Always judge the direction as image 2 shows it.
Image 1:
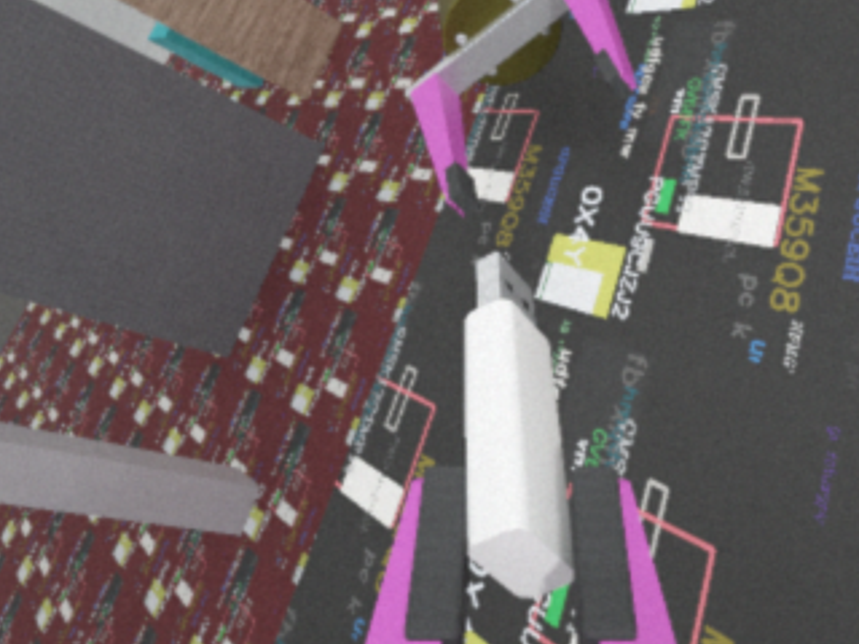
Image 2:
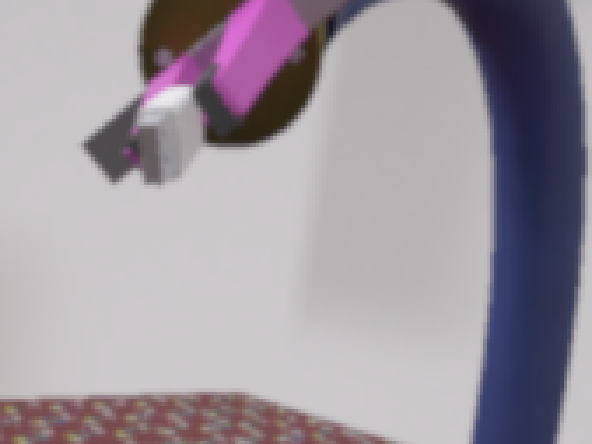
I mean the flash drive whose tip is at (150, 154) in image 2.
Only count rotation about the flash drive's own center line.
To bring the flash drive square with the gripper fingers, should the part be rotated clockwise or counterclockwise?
Counterclockwise

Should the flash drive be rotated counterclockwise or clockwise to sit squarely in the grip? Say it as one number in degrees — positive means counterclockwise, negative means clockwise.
31

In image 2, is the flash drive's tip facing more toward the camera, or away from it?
Toward
